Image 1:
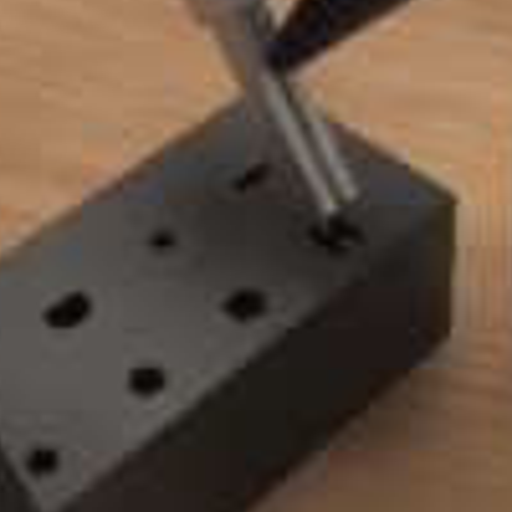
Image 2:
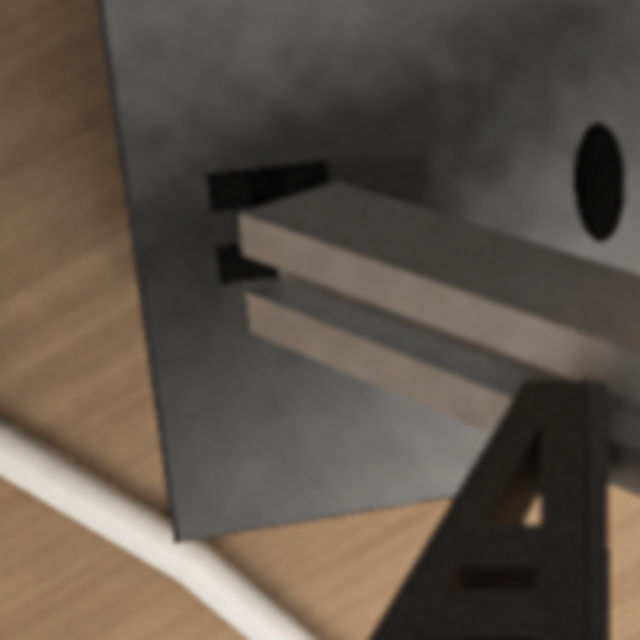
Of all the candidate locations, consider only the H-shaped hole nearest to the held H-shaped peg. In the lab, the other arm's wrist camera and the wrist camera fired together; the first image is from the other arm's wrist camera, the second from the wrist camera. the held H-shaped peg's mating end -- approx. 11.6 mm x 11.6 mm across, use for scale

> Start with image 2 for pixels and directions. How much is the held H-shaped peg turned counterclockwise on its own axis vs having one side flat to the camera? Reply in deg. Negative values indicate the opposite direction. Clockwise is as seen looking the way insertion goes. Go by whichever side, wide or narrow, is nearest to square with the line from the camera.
32

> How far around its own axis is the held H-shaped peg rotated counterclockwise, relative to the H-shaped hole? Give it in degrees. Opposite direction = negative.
-1

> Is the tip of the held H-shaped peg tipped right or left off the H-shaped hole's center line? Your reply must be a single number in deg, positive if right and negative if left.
-34
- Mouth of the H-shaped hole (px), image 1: [336, 235]
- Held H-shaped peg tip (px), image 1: [330, 205]
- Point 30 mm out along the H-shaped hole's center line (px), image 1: [331, 154]
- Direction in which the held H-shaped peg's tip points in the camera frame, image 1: [0.40, 0.86, 0.31]
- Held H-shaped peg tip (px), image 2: [295, 255]
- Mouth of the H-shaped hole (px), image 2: [273, 222]
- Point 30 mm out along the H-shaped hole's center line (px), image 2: [292, 339]
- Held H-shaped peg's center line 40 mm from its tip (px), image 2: [613, 371]
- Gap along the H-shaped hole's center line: 10.6 mm
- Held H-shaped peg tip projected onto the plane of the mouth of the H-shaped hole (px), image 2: [288, 219]
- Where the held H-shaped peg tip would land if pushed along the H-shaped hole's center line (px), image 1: [331, 232]

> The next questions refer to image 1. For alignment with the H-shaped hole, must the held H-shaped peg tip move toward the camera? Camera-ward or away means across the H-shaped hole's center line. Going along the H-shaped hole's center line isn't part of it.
Yes

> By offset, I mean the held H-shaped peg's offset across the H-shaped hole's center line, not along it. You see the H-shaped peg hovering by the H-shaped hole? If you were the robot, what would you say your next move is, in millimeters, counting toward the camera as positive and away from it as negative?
+1.0 mm
